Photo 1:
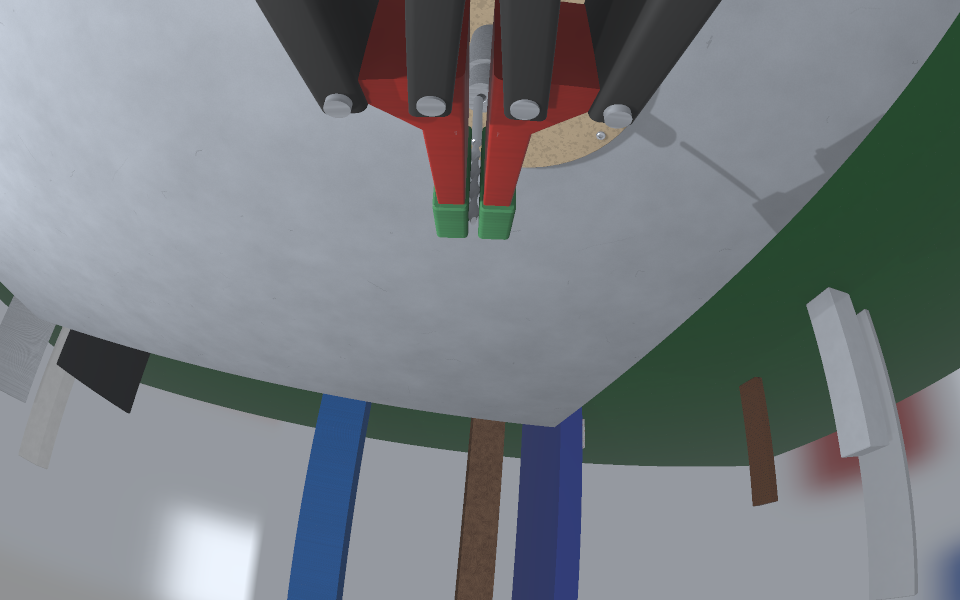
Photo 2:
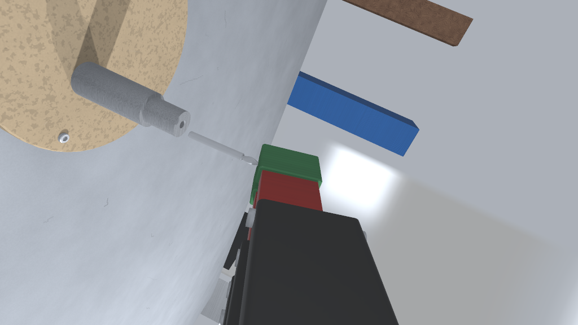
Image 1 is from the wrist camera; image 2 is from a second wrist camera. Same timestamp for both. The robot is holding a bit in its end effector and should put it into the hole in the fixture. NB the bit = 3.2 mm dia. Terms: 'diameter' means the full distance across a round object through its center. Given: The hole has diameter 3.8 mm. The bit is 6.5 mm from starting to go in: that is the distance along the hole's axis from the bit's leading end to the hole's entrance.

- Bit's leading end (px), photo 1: (478, 99)
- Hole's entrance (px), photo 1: (481, 98)
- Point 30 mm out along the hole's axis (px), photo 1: (474, 147)
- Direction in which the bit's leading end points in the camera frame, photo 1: [0.02, -0.83, 0.55]
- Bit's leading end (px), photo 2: (190, 134)
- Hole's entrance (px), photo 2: (182, 124)
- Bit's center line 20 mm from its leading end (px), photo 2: (228, 151)
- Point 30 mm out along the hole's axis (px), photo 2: (239, 151)
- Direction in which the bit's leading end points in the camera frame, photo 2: [-0.91, -0.39, 0.13]
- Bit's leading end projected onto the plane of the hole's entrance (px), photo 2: (177, 128)
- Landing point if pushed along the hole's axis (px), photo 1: (479, 90)
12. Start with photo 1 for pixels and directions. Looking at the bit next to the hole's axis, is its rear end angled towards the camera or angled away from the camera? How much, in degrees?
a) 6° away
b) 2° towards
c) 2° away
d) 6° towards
b
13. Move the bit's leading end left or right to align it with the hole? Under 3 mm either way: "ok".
ok
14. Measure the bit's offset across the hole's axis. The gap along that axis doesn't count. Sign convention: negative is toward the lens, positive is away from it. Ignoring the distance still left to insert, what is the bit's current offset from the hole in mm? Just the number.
-3.4
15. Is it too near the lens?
Yes
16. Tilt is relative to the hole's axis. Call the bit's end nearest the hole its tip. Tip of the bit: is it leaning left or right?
Left.
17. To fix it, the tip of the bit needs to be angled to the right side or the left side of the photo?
It needs to be angled to the right side.
